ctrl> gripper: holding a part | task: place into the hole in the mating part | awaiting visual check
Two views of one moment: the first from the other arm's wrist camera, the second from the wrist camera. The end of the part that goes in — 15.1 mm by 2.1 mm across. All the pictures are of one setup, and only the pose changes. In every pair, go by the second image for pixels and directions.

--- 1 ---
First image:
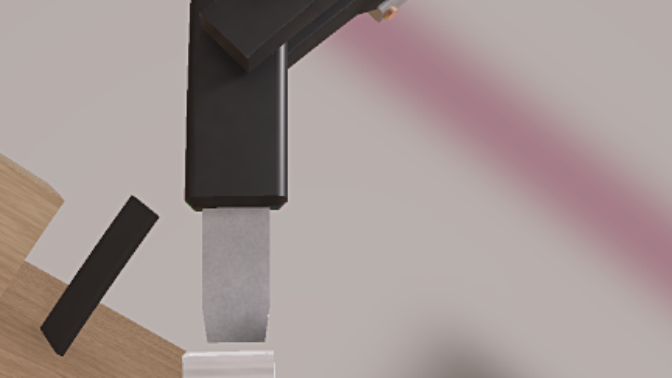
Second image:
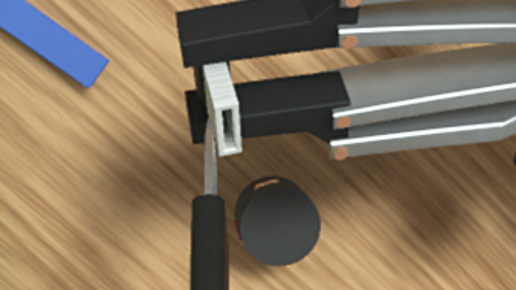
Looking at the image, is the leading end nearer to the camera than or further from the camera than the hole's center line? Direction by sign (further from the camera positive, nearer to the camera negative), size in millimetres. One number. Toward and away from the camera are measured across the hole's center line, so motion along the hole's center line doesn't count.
-2.0
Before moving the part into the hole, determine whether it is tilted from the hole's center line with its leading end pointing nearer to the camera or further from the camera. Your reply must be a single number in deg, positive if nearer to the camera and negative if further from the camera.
-2.0
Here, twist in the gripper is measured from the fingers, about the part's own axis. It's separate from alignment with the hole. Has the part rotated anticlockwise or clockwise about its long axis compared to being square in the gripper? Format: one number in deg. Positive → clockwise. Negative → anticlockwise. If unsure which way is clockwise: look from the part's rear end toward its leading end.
0.0
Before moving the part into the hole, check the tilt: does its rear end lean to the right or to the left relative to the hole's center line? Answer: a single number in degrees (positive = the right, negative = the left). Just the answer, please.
-10.9
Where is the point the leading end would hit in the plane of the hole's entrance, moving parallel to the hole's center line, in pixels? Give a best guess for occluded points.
(210,130)

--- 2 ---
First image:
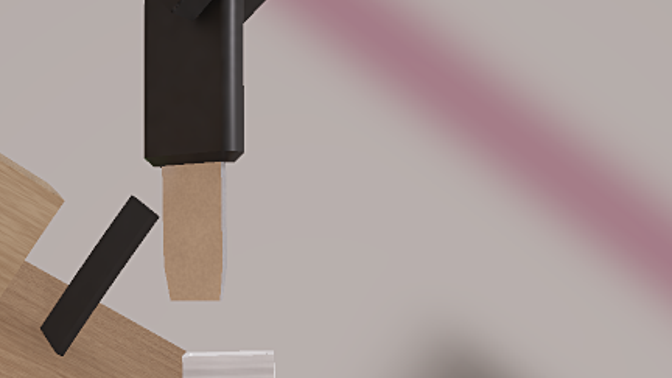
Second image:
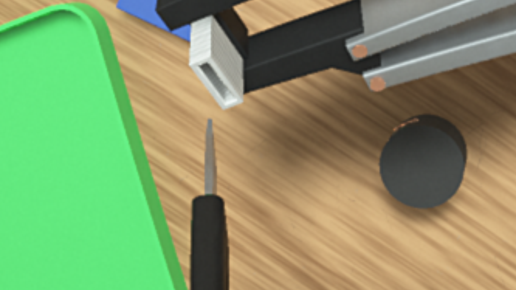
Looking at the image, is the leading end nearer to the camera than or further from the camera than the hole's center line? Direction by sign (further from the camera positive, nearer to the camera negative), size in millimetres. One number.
+9.1
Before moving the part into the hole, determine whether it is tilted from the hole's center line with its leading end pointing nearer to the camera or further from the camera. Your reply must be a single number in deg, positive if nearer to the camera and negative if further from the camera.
-0.2
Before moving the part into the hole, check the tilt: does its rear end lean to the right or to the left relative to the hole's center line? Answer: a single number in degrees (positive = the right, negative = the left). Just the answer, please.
-0.1
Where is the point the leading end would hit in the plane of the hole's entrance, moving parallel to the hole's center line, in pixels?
(212,107)
